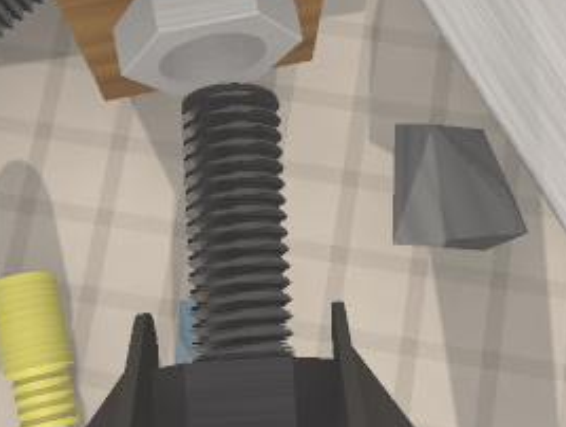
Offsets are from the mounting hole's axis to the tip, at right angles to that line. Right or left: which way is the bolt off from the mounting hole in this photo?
It's off to the right.
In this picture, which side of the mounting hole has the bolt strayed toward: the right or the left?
It has strayed toward the right.
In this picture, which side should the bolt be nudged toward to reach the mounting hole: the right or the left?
It should be nudged toward the left.
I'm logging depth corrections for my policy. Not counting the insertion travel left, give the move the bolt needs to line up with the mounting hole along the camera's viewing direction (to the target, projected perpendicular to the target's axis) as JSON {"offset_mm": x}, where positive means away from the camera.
{"offset_mm": -4}
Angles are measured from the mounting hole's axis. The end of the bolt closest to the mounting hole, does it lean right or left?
It leans right.
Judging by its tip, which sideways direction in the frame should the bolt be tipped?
Left
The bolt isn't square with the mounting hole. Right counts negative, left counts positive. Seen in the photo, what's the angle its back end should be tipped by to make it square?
-8.5°
